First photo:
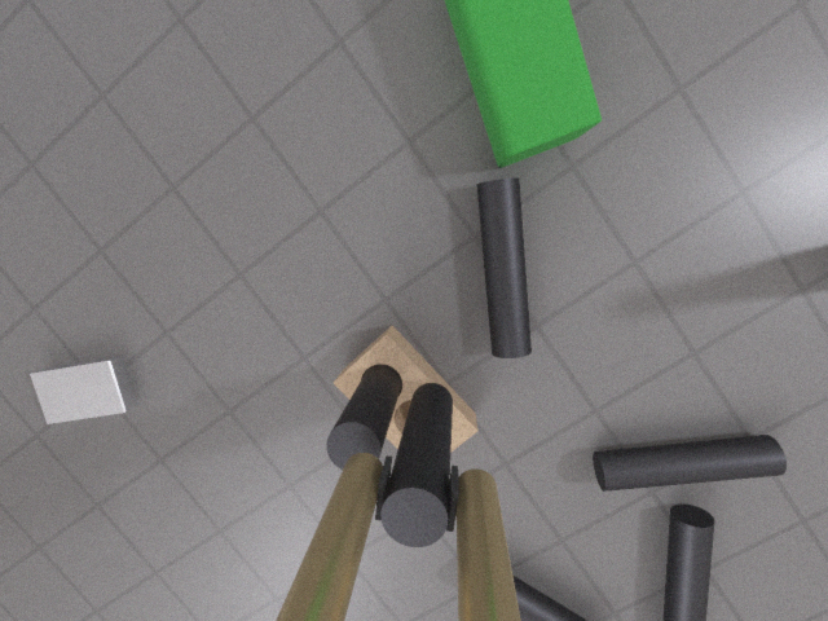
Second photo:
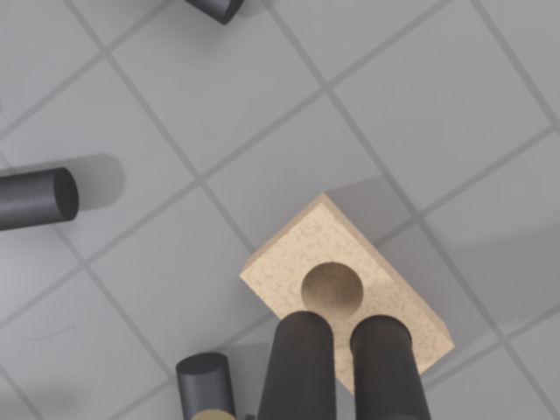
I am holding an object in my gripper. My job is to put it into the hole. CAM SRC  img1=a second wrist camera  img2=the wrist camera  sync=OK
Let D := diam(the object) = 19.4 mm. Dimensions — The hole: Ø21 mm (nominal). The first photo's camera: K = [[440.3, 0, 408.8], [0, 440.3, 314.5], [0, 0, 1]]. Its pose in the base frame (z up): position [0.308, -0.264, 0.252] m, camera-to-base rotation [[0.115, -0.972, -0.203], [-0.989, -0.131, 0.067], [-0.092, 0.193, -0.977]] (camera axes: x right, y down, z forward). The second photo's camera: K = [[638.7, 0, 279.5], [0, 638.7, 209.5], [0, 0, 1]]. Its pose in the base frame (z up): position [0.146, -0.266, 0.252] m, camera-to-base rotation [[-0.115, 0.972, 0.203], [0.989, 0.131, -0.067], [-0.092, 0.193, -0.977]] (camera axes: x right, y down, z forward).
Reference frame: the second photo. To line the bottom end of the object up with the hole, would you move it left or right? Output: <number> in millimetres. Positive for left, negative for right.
-7.7
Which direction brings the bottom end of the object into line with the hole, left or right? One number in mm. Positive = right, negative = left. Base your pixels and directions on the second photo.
7.7
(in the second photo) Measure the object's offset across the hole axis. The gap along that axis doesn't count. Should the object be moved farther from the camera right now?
No
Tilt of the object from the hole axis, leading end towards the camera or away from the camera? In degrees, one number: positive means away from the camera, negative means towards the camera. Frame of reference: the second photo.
1
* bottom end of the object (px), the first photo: (432, 402)
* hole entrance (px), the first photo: (415, 419)
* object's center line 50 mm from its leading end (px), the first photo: (423, 458)
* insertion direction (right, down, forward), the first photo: [0.09, -0.19, 0.98]
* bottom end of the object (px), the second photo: (304, 338)
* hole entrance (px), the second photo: (332, 292)
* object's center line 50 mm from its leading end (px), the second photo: (297, 414)
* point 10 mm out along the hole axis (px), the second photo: (331, 302)
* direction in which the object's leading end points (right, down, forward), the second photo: [0.07, -0.18, 0.98]
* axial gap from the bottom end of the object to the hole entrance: 9.1 mm
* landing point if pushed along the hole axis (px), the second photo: (305, 328)
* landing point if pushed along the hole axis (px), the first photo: (432, 394)
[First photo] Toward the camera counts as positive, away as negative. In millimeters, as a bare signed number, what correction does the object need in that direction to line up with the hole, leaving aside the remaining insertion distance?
-14.1
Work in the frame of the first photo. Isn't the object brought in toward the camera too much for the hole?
Yes
